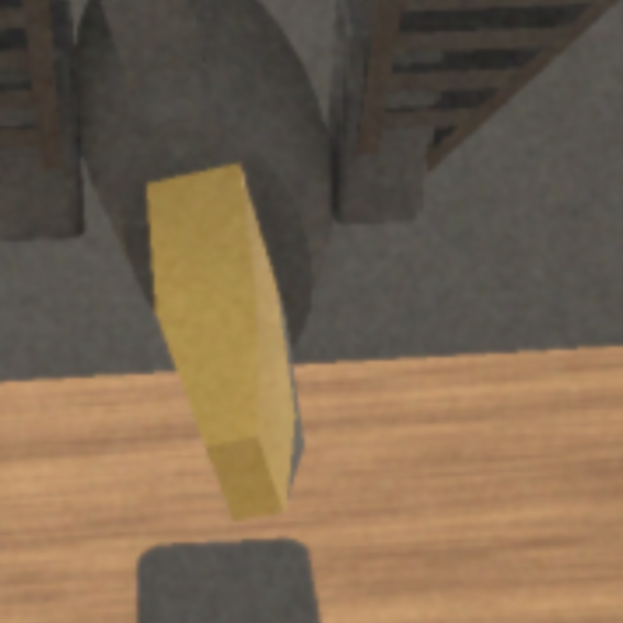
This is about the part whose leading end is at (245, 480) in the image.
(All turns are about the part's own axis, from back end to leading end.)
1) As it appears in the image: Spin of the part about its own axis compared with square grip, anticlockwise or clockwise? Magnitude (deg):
13.5 deg anticlockwise
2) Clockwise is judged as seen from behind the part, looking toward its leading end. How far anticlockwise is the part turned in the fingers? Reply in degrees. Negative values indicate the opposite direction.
-13.5
